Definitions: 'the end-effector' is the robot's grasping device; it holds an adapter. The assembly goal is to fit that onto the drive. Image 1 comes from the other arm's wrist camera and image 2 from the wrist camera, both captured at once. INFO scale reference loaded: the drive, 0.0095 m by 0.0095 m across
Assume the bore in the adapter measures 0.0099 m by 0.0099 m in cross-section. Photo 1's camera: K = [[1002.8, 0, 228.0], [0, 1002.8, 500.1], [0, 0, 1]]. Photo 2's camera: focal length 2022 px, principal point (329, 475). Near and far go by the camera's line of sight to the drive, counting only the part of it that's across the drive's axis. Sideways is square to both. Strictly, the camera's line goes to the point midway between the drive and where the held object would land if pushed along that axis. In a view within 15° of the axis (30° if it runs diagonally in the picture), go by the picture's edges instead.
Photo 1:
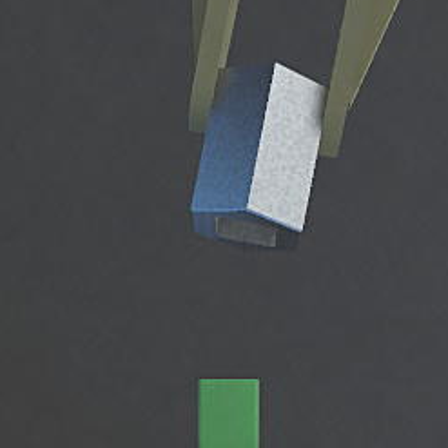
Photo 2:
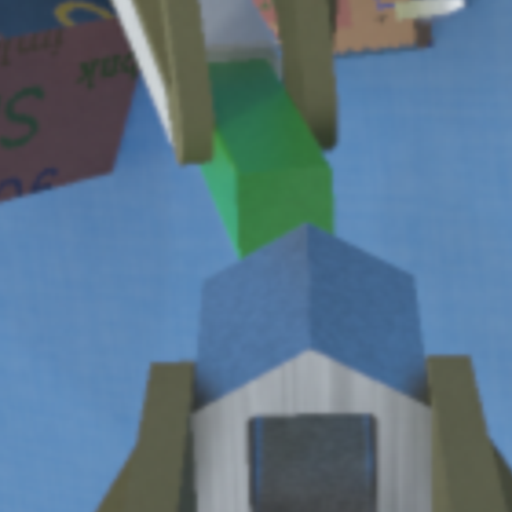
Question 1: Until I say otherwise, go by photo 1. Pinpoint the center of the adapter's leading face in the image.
(245, 232)

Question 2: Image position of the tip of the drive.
(228, 384)

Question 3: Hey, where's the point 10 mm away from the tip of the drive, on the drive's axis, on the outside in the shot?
(228, 323)

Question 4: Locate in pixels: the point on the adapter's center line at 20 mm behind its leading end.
(268, 114)

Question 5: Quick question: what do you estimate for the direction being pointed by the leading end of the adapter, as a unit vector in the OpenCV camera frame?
[-0.19, 0.98, -0.06]

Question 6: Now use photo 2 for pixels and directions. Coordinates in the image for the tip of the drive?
(285, 215)

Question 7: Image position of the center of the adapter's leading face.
(309, 331)

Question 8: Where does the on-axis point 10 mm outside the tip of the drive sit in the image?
(306, 257)

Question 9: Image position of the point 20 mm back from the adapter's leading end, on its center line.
(312, 447)

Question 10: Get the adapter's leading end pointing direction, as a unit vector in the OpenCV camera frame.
[-0.02, -0.51, 0.86]

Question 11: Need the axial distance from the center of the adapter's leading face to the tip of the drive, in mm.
25.0 mm

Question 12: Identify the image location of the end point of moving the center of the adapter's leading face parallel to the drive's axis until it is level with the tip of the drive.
(257, 220)

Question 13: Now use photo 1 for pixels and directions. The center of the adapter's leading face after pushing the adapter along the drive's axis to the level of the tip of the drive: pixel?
(245, 384)

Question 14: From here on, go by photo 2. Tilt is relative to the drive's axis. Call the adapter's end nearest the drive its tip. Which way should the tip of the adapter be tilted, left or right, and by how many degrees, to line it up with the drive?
Left, 10.3 degrees

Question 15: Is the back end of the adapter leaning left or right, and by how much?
Left, 10.3°
